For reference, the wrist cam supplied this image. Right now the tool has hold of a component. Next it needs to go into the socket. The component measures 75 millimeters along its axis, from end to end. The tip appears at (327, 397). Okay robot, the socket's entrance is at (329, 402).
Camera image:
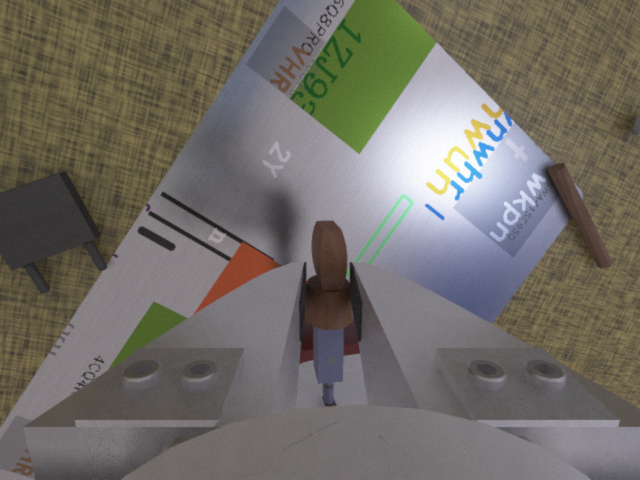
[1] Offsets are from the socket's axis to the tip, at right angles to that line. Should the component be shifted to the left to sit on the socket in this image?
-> No

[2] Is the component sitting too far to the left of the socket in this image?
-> Yes

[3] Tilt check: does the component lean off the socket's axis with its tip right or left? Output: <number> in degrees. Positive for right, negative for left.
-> 0.1

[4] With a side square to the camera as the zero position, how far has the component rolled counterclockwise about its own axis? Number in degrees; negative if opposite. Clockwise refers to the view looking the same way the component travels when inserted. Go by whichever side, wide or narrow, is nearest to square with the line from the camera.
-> 10.0

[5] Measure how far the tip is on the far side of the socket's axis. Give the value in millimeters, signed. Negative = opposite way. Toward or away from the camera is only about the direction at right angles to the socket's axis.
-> 2.9

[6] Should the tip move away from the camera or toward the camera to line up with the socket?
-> toward

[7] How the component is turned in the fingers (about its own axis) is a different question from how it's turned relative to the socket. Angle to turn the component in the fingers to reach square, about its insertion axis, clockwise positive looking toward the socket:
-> +8.8°

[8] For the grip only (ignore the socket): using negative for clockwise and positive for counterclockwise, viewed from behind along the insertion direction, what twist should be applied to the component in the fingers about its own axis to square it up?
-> -8.8°

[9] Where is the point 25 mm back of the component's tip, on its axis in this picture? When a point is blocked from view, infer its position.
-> (327, 344)

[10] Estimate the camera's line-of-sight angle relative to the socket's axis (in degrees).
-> 52.0°

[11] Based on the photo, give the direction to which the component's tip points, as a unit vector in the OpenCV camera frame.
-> [0.00, 0.97, 0.25]

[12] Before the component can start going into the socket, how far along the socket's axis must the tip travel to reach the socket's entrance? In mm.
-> 0.2 mm

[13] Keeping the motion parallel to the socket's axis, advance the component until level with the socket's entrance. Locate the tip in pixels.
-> (327, 397)

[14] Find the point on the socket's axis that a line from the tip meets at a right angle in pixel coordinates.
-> (329, 402)
